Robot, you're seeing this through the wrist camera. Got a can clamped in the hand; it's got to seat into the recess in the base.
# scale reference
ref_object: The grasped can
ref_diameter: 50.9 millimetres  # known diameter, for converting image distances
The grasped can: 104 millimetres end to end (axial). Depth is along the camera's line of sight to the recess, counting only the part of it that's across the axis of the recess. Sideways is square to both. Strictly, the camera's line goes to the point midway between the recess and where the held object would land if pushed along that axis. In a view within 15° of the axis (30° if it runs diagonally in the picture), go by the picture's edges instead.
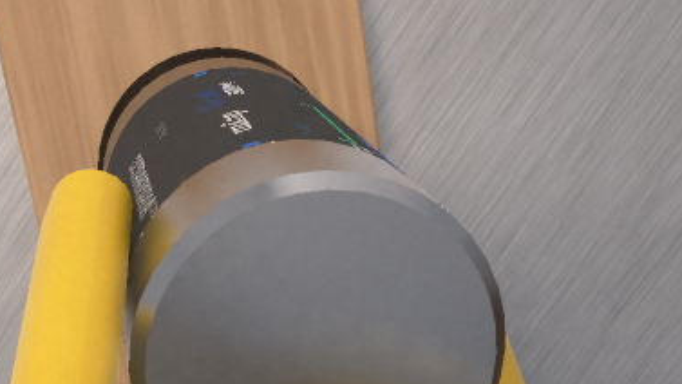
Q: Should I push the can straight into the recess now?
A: Yes. It's lined up and straight, so slide it straight in.

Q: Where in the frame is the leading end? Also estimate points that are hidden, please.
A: x=220, y=174

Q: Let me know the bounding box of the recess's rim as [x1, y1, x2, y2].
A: [98, 47, 331, 276]

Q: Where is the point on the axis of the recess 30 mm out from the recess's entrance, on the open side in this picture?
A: x=235, y=200

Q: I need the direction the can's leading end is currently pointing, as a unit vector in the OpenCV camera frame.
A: [-0.11, -0.28, 0.95]

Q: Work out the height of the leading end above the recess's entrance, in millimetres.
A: 6.2

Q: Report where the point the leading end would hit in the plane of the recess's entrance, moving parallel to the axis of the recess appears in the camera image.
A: x=216, y=167
